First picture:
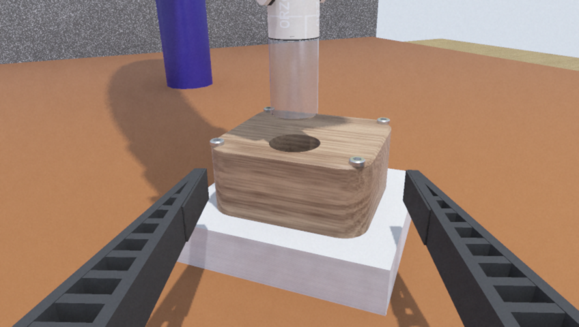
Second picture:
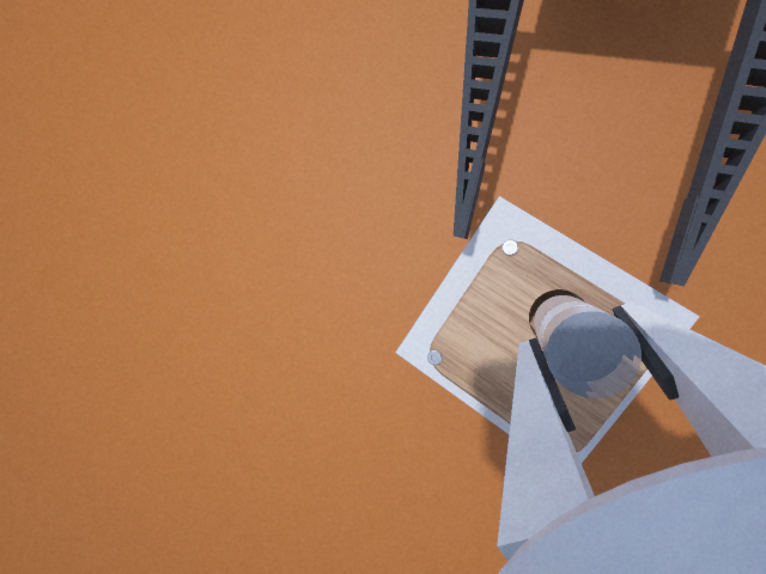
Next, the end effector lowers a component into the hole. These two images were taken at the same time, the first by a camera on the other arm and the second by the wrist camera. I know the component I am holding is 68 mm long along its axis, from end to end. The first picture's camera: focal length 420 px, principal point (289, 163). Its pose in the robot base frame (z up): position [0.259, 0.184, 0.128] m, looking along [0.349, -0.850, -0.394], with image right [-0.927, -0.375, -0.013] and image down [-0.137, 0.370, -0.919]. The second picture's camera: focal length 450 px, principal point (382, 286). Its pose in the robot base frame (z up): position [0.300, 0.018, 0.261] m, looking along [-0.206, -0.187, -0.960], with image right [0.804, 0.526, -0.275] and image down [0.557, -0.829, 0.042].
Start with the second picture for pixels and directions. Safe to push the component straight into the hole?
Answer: Yes. It's lined up and straight, so push it straight in.
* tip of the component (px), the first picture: (294, 114)
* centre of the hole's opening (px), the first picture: (294, 142)
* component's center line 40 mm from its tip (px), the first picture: (293, 23)
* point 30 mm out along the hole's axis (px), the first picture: (294, 79)
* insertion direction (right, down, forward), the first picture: [0.01, 0.92, 0.39]
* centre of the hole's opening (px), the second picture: (559, 318)
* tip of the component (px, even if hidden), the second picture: (562, 322)
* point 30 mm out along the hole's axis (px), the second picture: (567, 327)
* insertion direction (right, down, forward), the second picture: [0.28, -0.04, 0.96]
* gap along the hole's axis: 14.1 mm
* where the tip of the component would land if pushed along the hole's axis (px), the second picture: (559, 318)
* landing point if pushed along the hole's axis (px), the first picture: (294, 142)
